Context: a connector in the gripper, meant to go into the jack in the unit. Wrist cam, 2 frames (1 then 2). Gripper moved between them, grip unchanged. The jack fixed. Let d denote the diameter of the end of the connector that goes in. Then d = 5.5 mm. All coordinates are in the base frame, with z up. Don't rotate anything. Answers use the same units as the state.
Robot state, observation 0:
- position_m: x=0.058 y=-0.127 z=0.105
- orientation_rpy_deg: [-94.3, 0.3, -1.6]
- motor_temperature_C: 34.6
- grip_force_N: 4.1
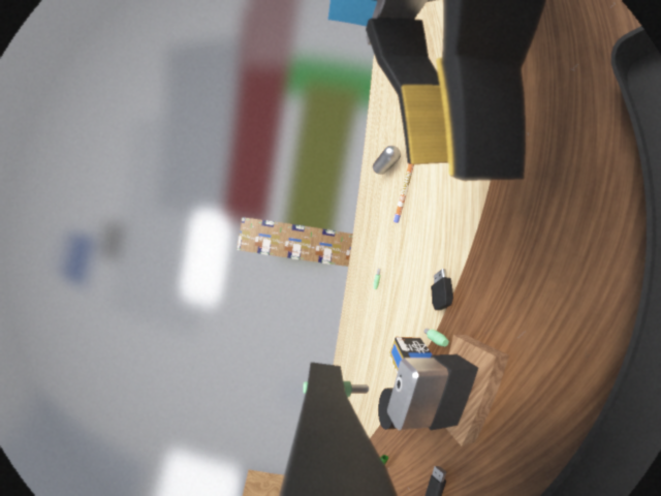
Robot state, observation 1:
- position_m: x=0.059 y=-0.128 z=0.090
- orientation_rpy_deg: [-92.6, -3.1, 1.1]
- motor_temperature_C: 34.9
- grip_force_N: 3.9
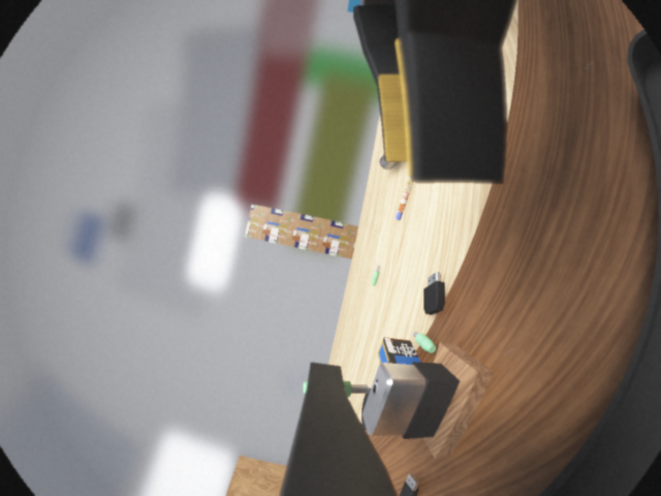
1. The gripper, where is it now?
x=0.059 y=-0.128 z=0.090
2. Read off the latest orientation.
[-92.6, -3.1, 1.1]
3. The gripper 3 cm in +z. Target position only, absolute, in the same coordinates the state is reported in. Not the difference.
x=0.059 y=-0.128 z=0.120
